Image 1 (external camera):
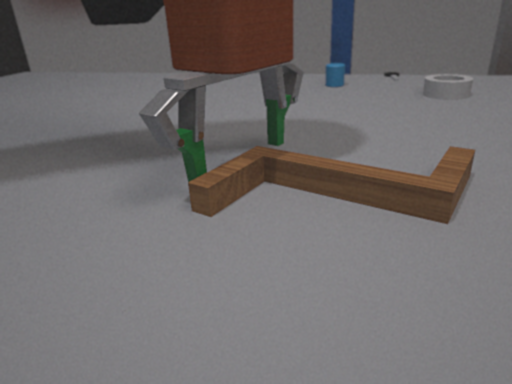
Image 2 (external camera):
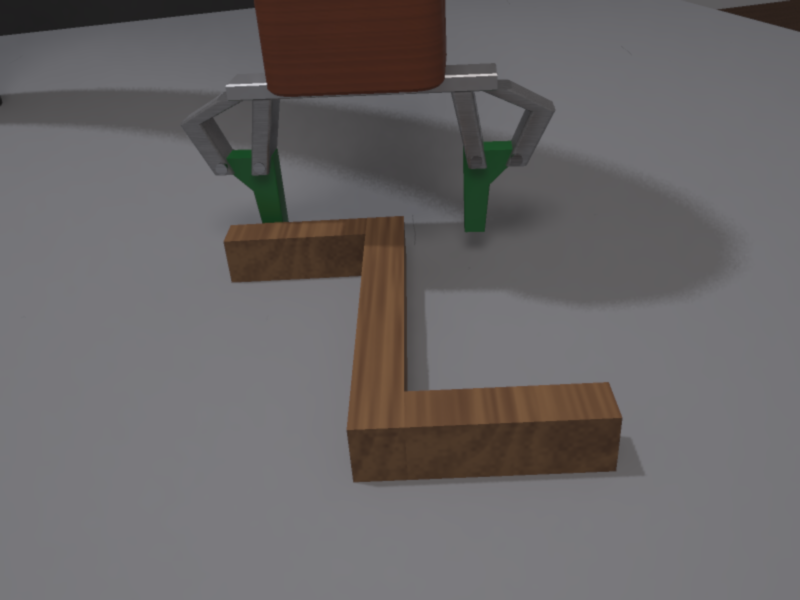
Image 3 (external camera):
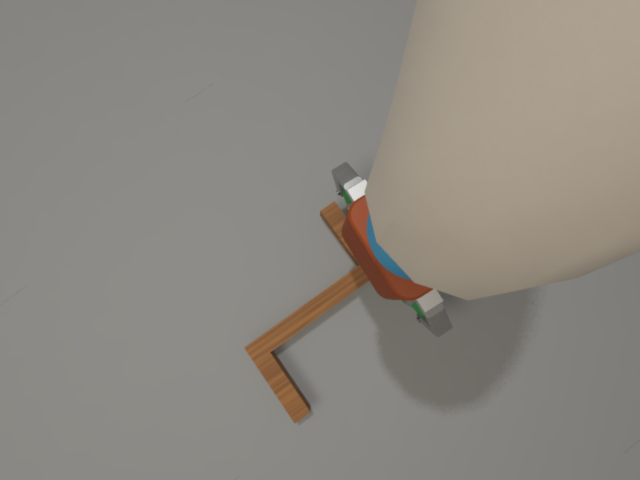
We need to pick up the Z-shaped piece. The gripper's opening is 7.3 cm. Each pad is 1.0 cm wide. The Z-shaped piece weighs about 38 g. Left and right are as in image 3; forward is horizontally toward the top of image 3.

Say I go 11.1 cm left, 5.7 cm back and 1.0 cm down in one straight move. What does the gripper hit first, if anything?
The Z-shaped piece
